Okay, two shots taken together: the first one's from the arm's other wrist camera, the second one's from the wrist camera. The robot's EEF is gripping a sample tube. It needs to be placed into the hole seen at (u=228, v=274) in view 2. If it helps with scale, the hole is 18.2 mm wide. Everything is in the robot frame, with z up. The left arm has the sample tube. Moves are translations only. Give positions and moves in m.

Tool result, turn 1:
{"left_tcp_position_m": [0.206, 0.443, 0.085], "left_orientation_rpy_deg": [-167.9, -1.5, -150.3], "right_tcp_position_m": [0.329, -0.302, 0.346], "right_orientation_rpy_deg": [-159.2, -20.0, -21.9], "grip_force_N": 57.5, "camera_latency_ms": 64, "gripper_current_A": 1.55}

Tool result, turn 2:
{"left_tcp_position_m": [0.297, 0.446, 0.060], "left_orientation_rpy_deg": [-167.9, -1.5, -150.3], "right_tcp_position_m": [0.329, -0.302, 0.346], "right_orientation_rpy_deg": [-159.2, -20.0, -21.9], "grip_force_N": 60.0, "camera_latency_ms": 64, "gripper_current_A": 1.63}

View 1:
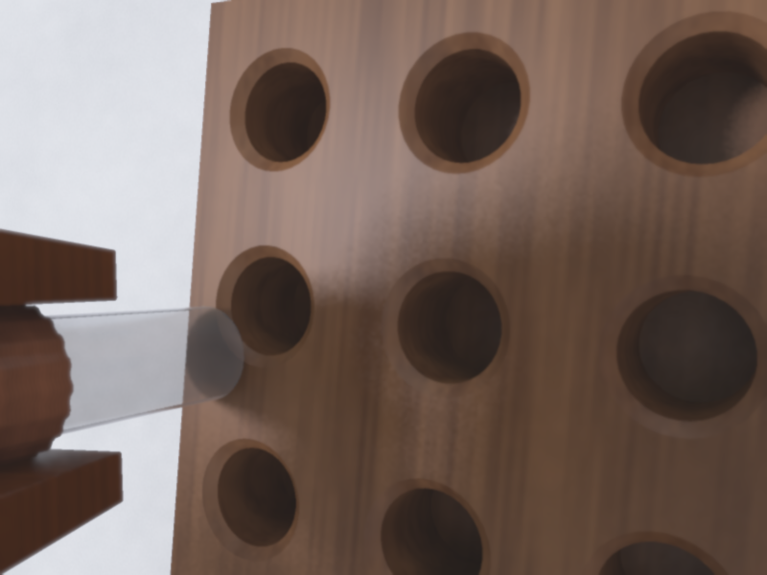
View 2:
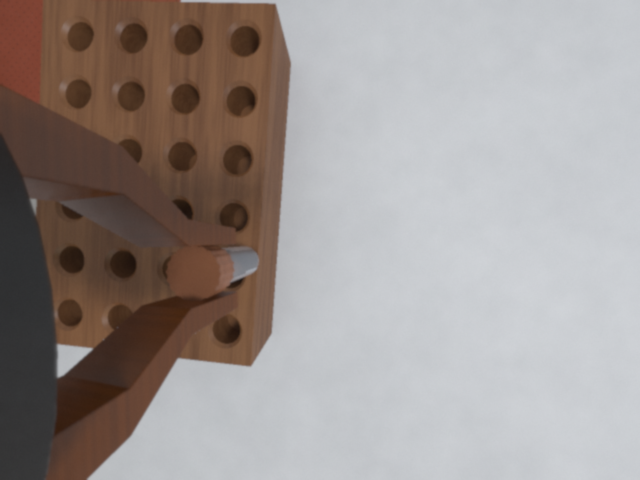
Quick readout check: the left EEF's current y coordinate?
0.446
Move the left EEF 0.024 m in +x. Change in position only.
[0.024, 0.000, 0.000]
